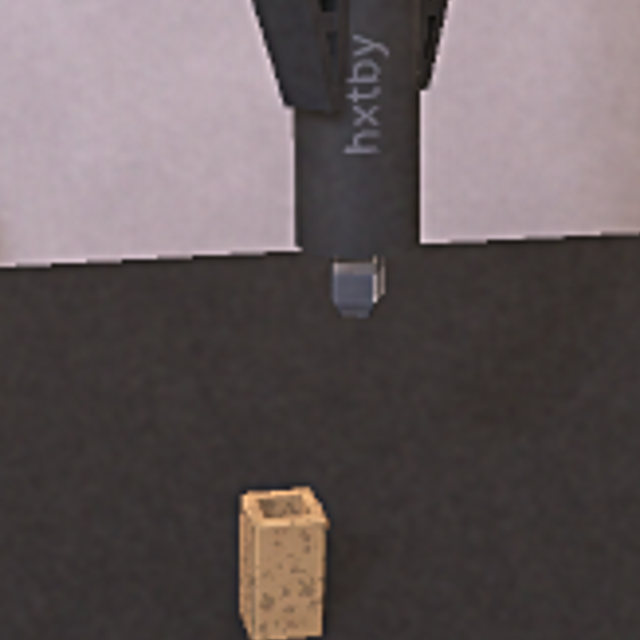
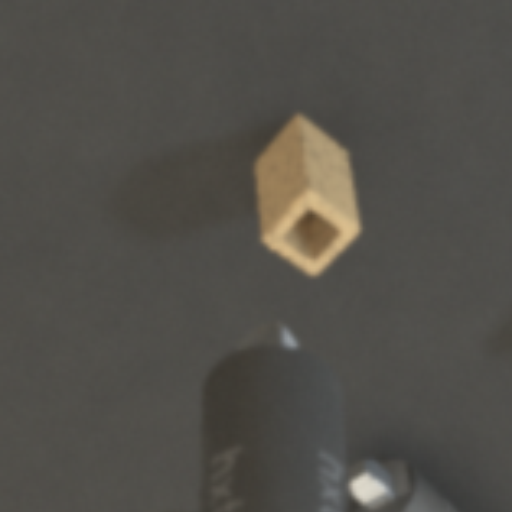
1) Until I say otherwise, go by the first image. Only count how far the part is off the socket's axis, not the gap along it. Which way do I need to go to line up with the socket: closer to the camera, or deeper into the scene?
Closer to the camera.
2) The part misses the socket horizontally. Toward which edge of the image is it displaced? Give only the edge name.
right
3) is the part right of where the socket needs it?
yes
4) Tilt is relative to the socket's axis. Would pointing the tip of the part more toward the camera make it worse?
Yes
